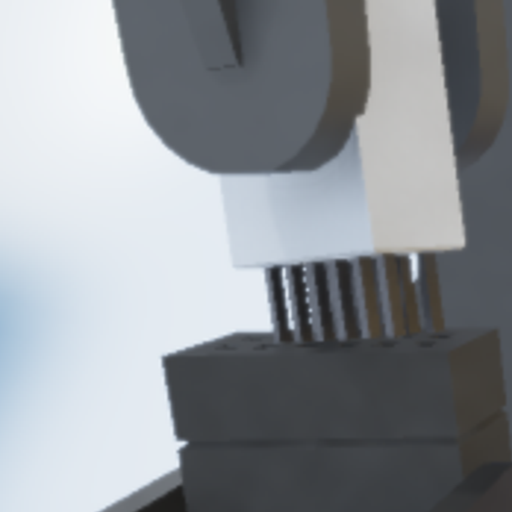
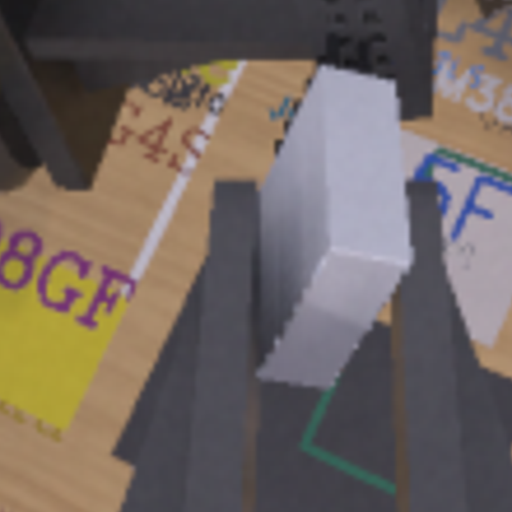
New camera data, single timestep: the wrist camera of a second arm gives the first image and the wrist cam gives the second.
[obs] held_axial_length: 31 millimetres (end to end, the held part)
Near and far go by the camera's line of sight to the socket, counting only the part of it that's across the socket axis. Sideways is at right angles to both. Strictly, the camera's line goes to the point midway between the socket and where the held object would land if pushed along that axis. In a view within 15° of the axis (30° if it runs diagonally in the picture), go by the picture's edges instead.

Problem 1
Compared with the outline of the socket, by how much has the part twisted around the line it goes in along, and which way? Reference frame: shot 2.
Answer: Clockwise, 32°.
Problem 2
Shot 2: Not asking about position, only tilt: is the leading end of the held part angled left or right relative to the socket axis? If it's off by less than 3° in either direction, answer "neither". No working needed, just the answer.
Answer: Left
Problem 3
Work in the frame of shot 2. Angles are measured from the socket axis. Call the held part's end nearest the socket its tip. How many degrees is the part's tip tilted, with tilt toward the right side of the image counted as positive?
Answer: -6°
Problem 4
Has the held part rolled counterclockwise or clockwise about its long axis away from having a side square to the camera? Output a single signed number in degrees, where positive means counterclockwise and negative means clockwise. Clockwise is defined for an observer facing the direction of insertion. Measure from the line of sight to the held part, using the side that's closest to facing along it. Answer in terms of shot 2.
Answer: -21
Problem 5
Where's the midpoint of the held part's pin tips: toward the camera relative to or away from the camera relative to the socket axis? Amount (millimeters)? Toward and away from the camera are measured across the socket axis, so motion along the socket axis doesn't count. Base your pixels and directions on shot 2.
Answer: Away, 6.3 mm
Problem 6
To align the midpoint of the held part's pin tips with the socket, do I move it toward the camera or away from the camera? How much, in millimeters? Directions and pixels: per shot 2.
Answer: Toward, 6.3 mm
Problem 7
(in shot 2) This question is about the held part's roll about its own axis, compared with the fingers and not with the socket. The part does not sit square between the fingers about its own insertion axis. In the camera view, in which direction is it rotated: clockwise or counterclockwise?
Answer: Clockwise
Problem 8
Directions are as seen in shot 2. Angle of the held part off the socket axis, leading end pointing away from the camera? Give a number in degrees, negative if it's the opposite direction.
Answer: +6
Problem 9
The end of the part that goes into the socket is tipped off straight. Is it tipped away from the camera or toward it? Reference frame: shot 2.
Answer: away
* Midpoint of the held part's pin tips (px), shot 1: [357, 337]
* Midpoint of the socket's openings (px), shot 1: [338, 340]
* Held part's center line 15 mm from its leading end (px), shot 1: [333, 166]
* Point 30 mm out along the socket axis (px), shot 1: [292, 6]
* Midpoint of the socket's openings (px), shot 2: [363, 51]
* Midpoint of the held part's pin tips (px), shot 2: [319, 94]
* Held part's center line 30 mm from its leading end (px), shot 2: [330, 320]
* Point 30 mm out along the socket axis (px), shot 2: [344, 294]
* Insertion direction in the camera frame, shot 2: [0.08, -0.80, 0.59]
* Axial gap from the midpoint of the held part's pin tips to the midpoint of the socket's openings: 1.5 mm
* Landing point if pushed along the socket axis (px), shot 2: [320, 84]
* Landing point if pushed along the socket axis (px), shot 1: [359, 353]
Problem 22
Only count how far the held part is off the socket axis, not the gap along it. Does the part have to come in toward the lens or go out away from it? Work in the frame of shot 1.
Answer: out
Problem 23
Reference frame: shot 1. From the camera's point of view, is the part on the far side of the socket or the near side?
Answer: The near side
